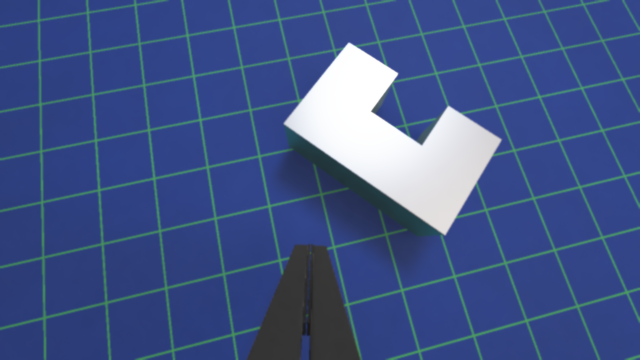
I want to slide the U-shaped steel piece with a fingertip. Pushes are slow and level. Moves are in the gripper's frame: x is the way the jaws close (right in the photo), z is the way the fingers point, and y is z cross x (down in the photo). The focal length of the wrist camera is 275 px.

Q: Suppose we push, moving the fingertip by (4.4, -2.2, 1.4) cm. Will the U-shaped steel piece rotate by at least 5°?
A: Yes

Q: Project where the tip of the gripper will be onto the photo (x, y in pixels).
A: (420, 190)

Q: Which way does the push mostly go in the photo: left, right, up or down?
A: right

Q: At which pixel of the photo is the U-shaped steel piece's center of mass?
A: (381, 147)

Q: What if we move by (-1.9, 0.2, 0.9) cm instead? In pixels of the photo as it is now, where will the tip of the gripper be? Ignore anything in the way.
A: (265, 240)

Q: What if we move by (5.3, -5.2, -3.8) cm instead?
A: (584, 145)

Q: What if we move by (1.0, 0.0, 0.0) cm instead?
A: (336, 250)
